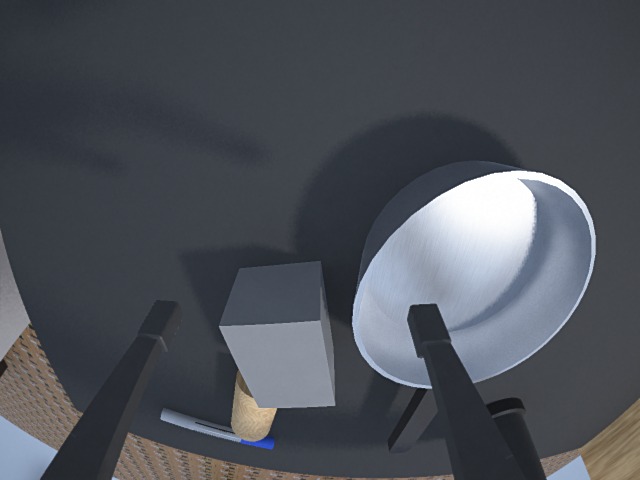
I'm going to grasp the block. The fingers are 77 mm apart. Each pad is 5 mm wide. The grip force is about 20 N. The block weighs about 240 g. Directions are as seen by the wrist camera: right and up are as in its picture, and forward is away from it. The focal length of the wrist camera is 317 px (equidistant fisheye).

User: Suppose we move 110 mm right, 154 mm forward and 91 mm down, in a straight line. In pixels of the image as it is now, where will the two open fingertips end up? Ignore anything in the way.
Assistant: (391, 372) and (470, 365)

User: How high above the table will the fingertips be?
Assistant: 7 mm

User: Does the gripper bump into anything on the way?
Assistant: Yes

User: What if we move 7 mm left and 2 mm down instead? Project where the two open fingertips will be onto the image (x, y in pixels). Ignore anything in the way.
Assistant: (166, 312) and (388, 318)

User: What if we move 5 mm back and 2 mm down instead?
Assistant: (175, 319) and (412, 323)

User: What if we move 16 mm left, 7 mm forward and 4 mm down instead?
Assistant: (152, 313) and (356, 321)
